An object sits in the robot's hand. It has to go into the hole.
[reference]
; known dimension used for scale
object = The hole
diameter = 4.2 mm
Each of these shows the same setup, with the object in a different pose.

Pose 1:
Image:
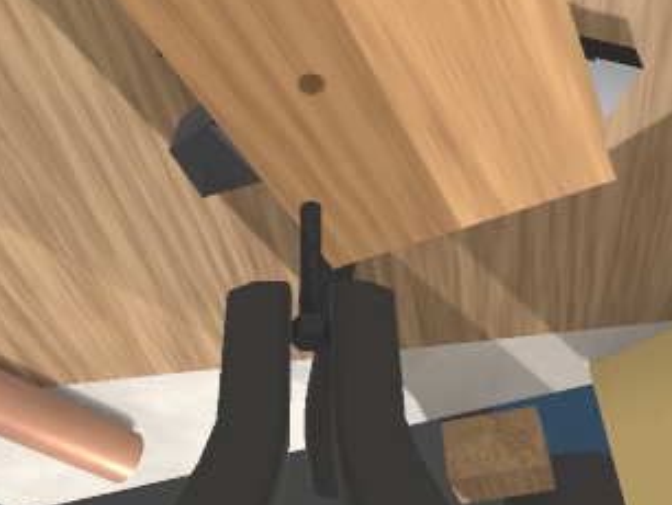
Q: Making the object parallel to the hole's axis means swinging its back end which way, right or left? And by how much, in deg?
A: 0°
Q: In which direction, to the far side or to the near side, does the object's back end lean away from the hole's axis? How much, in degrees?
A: 0°
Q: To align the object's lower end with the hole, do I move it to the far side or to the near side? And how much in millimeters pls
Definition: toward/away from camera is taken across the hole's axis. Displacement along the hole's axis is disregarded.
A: 0.0 mm
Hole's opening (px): (310, 85)

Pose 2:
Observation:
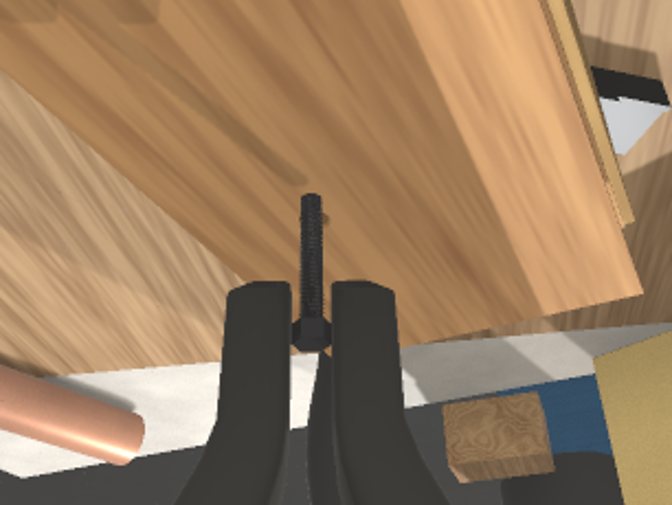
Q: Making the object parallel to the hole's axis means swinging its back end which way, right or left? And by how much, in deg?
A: 0°
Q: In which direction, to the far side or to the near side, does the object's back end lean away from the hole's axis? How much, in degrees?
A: 0°
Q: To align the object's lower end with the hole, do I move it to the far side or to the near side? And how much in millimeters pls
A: 7.1 mm to the far side
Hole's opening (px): (313, 221)

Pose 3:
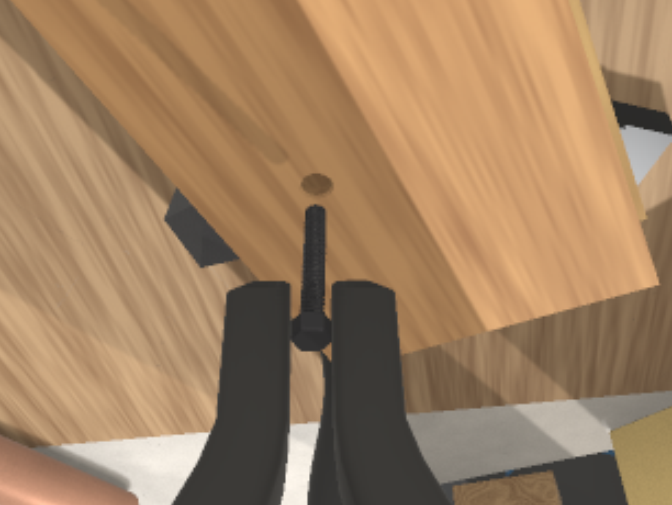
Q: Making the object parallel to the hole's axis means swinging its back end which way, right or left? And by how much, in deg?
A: 1° right
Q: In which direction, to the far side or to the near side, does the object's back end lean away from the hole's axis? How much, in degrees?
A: 2° to the near side
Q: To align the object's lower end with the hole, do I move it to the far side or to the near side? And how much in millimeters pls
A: 1.3 mm to the near side
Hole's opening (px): (316, 186)

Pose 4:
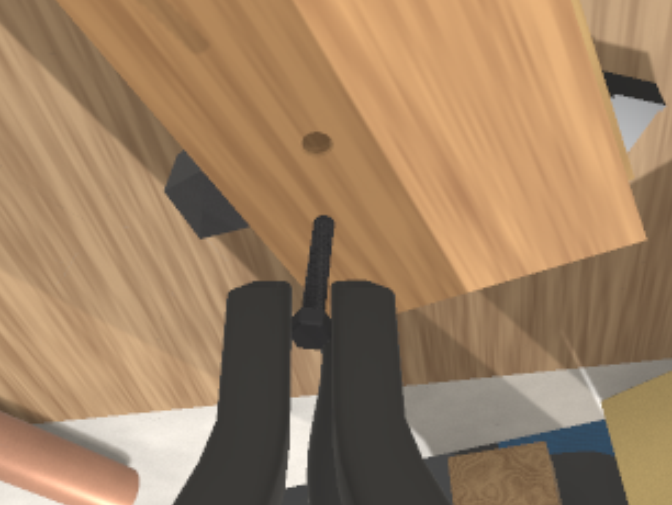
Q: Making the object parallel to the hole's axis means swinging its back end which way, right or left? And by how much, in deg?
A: 5° right
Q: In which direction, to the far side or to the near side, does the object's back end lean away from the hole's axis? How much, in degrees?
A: 10° to the near side
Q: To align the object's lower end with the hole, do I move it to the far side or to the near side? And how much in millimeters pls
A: 4.2 mm to the near side
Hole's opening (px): (316, 144)

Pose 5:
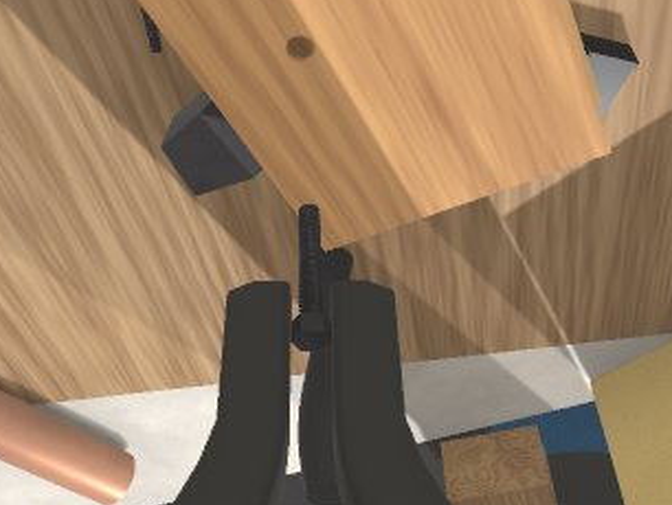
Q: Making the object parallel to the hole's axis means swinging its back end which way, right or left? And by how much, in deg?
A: 1° left
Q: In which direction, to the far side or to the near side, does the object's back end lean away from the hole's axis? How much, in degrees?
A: 1° to the far side
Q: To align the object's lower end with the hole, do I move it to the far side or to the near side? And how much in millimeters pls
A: 7.0 mm to the near side
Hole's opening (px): (299, 48)

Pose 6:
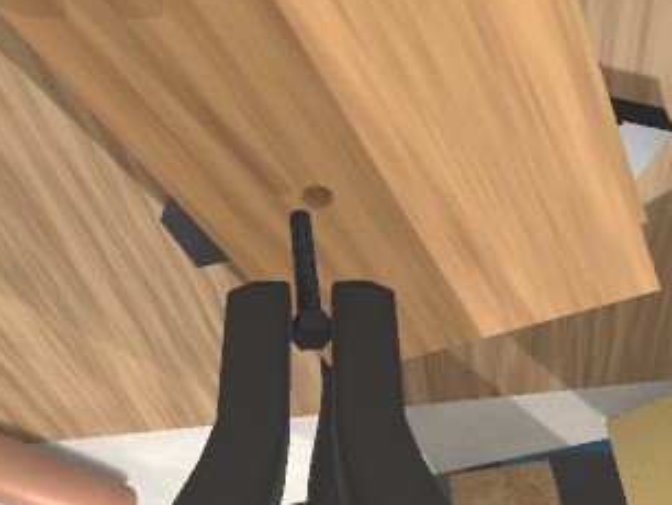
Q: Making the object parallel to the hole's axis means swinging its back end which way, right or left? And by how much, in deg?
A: 4° left
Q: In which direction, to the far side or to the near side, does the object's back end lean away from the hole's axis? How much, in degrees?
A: 6° to the near side
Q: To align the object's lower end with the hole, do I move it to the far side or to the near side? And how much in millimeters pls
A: 1.7 mm to the near side
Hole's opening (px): (316, 198)

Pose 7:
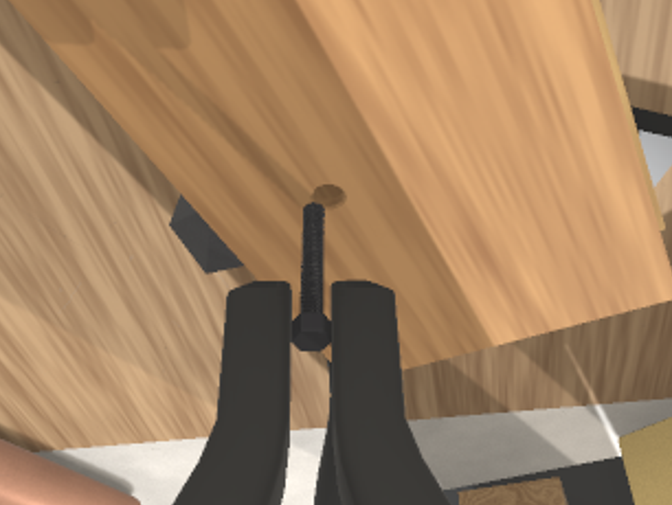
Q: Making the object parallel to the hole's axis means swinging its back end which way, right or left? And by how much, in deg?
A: 0°
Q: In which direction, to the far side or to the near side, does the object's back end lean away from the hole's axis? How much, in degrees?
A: 0°
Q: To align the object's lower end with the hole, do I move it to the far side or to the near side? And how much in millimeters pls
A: 2.2 mm to the near side
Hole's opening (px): (328, 197)

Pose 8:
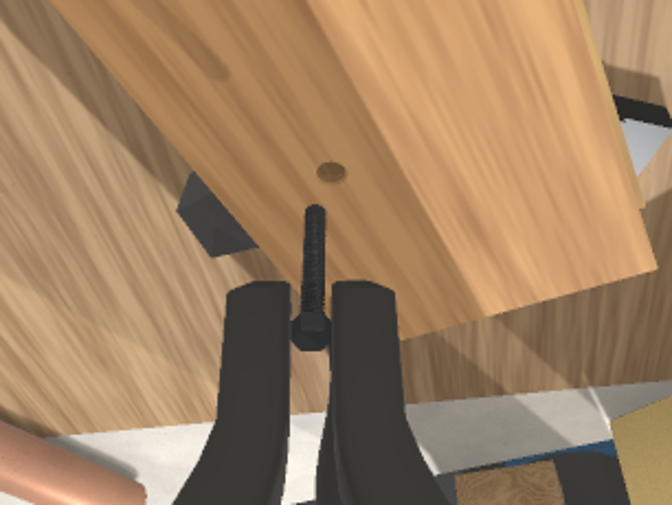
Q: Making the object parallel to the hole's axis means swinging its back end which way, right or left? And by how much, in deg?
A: 1° right
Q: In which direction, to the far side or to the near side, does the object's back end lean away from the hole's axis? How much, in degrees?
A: 2° to the near side
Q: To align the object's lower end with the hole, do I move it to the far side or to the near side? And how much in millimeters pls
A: 1.5 mm to the far side
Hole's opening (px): (330, 173)
